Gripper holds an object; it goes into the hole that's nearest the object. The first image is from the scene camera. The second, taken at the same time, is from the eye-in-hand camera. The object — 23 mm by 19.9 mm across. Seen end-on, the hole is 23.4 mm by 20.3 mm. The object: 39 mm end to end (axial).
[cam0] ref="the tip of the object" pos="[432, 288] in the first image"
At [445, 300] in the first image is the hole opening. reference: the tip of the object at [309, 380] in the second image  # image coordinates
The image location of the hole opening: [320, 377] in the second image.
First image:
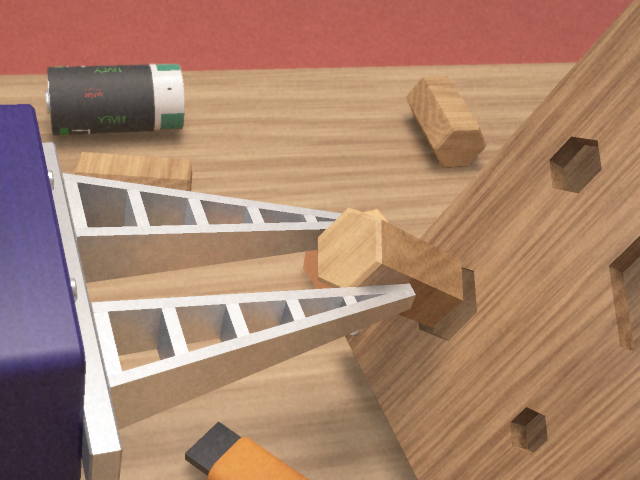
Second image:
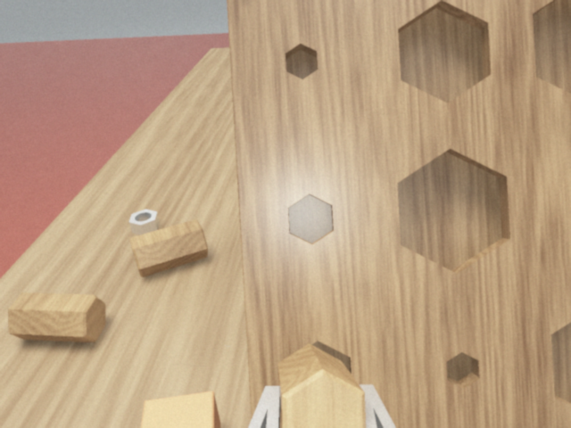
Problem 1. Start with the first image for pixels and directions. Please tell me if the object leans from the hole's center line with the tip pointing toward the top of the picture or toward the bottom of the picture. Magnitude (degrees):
down, 2 degrees

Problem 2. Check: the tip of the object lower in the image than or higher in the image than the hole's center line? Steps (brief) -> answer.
Tip at [432, 288], hole at [445, 300]
Gap along the axis ≈ 3.8 mm
Pushed straight in, it lands at [441, 291]
Its miss has a component of 7.2 px toward the top of the picture
Scale that way ≈ 3.61 px/mm
Offset = 7.2 / 3.61 = 2.0 mm
=> higher

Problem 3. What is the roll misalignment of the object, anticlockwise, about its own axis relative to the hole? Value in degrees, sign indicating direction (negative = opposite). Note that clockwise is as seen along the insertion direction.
-2

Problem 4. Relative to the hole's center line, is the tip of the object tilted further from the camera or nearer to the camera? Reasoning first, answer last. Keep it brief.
If it were straight, the object would be seen about 43° from end-on
It's seen about 36° from end-on
Its back end leans 43 - 36 = 7° nearer to the camera, so its tip points further from the camera
=> further

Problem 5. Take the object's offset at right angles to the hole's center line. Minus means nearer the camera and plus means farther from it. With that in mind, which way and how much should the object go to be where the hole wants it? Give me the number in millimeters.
-2.6 mm

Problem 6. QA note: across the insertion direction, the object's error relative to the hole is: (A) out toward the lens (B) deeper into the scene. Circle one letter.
B
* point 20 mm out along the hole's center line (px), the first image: [397, 283]
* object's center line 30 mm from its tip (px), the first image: [367, 258]
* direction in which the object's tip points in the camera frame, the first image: [0.63, 0.28, 0.72]
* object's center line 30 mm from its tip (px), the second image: [320, 408]
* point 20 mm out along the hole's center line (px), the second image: [322, 401]
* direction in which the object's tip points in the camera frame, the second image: [-0.04, 0.10, 0.99]
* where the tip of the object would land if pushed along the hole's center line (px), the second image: [309, 376]

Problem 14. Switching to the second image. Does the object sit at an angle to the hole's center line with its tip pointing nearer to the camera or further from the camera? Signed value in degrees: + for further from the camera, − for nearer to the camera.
+5
